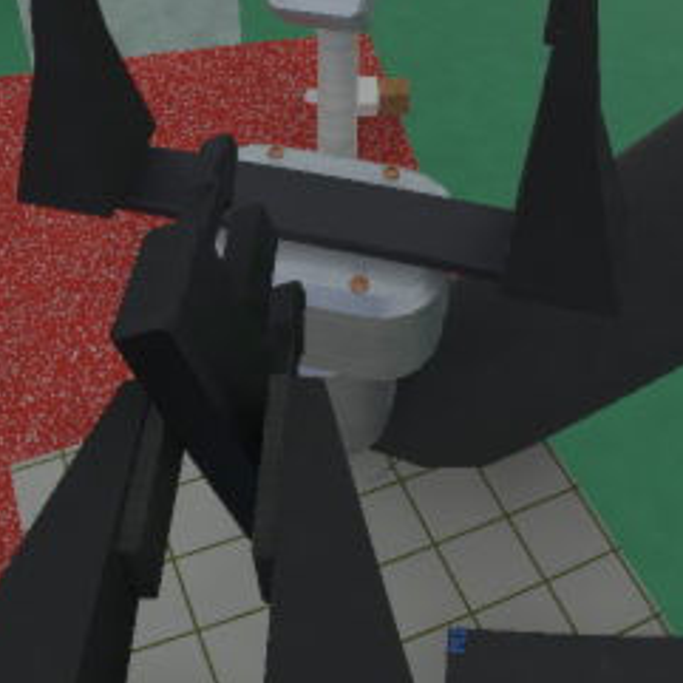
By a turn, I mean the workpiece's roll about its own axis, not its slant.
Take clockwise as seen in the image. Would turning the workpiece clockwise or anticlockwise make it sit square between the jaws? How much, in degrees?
Clockwise, 17°
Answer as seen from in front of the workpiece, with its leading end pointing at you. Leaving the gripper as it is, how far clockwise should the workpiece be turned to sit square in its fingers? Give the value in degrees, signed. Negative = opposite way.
-17
